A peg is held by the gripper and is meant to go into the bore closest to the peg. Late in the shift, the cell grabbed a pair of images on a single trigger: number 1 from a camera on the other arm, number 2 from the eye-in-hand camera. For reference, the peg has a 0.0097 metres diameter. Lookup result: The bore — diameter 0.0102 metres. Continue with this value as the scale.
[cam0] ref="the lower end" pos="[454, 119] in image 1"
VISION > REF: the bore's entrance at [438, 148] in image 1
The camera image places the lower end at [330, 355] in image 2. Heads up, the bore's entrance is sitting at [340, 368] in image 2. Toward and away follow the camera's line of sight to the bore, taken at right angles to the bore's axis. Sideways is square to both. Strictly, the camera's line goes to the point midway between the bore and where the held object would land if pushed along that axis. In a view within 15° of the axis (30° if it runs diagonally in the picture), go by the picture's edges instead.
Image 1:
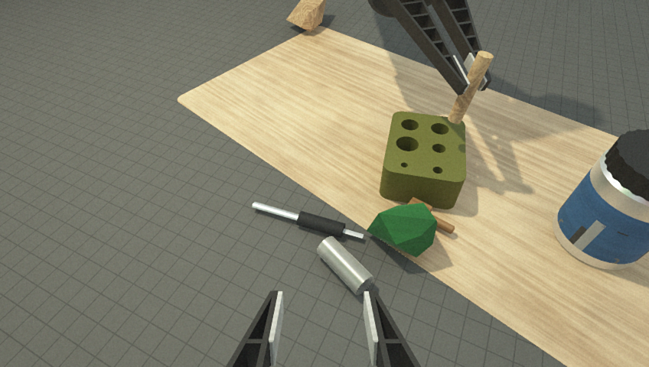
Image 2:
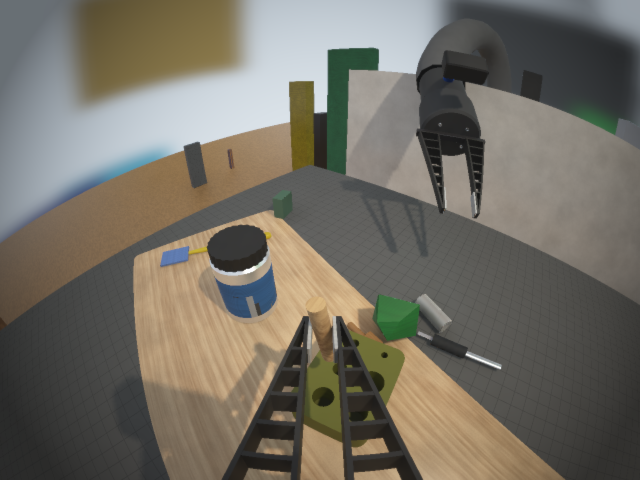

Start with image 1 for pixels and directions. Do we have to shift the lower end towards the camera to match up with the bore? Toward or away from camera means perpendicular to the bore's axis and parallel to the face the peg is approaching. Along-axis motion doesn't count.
Yes
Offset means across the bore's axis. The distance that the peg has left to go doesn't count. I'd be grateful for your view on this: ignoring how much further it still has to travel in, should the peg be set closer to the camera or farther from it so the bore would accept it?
closer
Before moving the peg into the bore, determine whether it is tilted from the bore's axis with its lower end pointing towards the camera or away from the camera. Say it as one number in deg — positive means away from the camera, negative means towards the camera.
-5.5
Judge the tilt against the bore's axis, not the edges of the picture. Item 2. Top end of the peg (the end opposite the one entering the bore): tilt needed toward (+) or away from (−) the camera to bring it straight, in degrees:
5.5°
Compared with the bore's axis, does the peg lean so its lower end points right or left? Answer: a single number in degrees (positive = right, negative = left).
-7.2
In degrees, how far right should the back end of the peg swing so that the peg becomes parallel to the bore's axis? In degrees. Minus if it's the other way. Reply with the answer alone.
-7.2
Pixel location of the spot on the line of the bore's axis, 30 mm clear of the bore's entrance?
[448, 116]
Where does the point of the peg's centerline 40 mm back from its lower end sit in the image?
[478, 68]
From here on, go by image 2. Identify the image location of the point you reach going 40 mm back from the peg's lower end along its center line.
[318, 316]
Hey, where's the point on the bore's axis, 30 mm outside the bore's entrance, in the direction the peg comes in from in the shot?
[342, 347]
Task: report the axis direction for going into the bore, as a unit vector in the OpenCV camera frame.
[0.00, 0.81, 0.58]
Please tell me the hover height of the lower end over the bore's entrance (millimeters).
24 mm
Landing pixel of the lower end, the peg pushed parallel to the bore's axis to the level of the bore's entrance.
[329, 371]
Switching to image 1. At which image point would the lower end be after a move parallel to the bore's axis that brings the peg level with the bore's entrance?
[446, 144]
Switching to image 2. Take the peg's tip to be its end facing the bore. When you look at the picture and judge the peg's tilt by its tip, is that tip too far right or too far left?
The tip is too far right.
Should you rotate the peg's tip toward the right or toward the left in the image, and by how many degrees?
Toward the left, 9.0°
